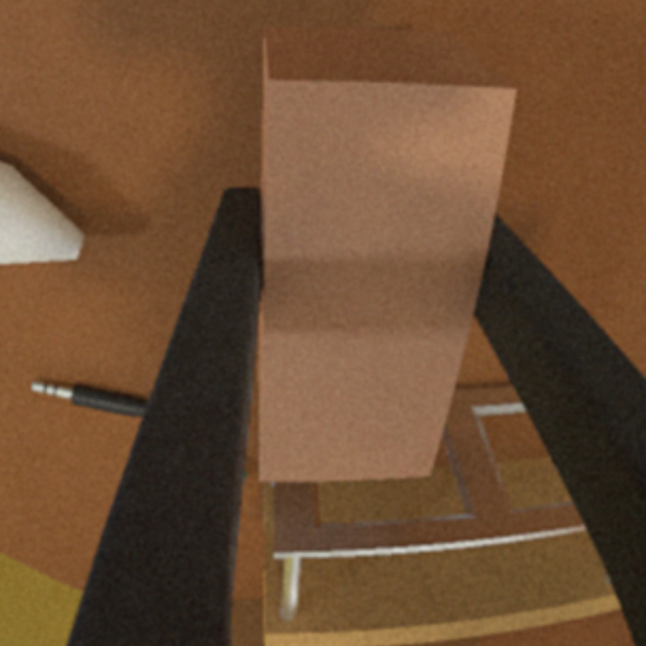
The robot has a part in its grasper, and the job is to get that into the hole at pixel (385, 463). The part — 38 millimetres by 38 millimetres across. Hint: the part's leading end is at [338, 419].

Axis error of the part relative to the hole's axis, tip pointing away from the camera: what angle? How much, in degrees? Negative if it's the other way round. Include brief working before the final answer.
If it were straight, the part would be seen about 46° from end-on
It's seen about 44° from end-on
Its back end leans 46 - 44 = 2° closer to the camera, so its tip points farther from the camera
Final answer: 2
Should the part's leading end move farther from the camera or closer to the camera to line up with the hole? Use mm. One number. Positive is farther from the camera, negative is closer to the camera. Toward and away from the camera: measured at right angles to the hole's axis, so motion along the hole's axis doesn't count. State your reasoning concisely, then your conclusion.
Tip at [338, 419], hole at [385, 463]
Gap along the axis ≈ 30.1 mm
Pushed straight in, it lands at [328, 496]
Its miss has a component of 40.5 px closer to the camera
Scale that way ≈ 2.66 px/mm
Offset = 40.5 / 2.66 = 15.2 mm
Final answer: 15.2
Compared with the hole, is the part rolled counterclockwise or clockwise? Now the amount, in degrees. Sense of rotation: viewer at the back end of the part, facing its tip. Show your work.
Across its tip, its midline runs from [259, 420] to [414, 417]
Matched to the hole, that would run from [259, 420] to [414, 417]
So it's rolled about 0°
Final answer: 0°
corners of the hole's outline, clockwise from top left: [312, 418], [437, 413], [467, 511], [321, 521]
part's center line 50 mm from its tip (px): [358, 242]
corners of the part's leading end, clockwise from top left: [258, 368], [401, 366], [429, 476], [259, 481]
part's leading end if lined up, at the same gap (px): [400, 386]
